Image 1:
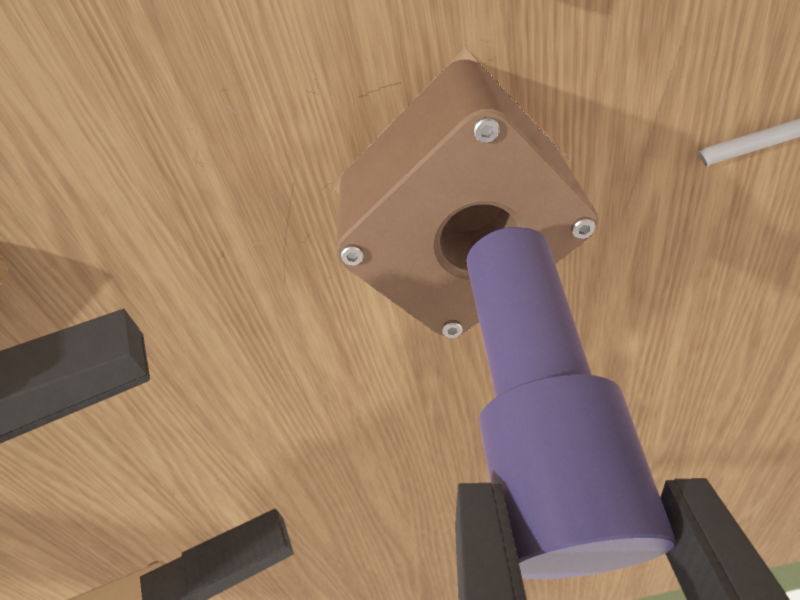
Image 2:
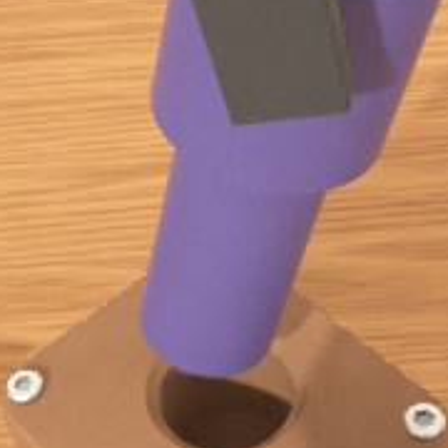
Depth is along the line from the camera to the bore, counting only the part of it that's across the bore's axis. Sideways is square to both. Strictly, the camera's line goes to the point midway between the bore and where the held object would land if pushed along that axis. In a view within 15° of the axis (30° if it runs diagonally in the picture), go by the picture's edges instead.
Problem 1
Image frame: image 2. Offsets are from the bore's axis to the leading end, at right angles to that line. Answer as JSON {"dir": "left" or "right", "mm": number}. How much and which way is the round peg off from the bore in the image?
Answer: {"dir": "left", "mm": 1.9}
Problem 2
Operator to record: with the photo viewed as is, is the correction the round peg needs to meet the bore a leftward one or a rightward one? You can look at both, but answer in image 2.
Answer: Rightward
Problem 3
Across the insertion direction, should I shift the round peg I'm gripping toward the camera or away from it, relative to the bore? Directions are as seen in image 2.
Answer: I should shift it toward the camera.
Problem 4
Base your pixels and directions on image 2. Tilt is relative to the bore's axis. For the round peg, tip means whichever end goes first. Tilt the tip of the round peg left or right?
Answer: Right
